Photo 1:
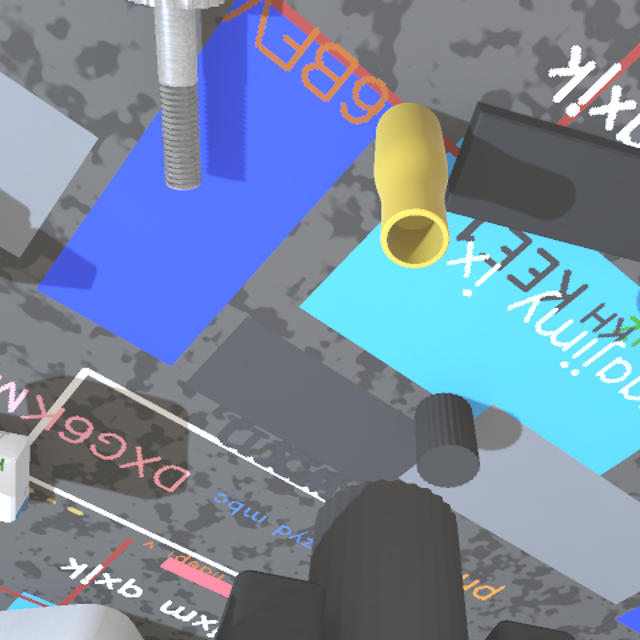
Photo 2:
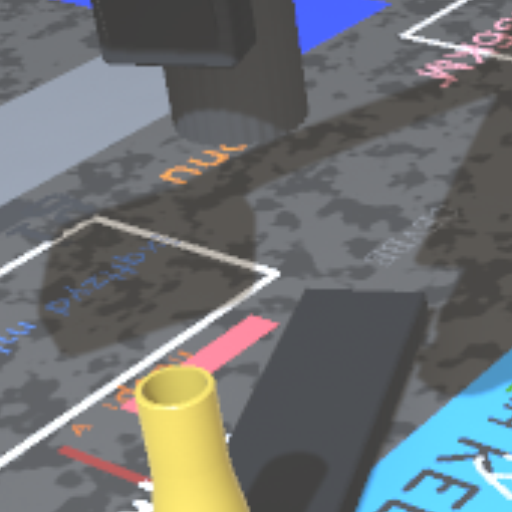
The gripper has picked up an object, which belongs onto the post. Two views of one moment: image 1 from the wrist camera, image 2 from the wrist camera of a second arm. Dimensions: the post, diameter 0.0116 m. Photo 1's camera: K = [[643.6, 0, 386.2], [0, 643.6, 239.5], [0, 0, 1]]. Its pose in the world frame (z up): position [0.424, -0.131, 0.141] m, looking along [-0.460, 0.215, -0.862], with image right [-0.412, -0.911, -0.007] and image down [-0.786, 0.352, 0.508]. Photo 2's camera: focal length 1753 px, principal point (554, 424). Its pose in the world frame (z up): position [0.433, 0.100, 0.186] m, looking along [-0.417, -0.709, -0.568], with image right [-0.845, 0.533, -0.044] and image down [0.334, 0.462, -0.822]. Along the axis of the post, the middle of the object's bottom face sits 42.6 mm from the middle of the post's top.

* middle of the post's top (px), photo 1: (415, 240)
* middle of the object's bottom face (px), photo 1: (386, 527)
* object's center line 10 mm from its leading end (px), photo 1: (385, 608)
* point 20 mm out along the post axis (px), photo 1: (419, 312)
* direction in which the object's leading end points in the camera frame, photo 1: [0.01, -0.51, 0.86]
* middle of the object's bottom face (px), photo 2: (241, 117)
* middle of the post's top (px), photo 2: (174, 386)
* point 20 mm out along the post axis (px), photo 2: (150, 265)
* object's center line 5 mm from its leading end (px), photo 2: (235, 81)
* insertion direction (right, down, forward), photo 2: [0.04, 0.82, 0.57]
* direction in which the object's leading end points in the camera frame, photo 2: [0.04, 0.82, 0.57]
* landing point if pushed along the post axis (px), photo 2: (284, 390)
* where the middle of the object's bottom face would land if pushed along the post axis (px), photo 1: (387, 316)
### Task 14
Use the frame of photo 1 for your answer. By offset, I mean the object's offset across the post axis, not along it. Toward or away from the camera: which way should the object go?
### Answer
Toward the camera
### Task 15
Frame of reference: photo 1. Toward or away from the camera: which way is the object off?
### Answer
Away from the camera
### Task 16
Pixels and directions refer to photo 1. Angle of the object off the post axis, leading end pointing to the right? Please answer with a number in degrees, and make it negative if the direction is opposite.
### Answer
0
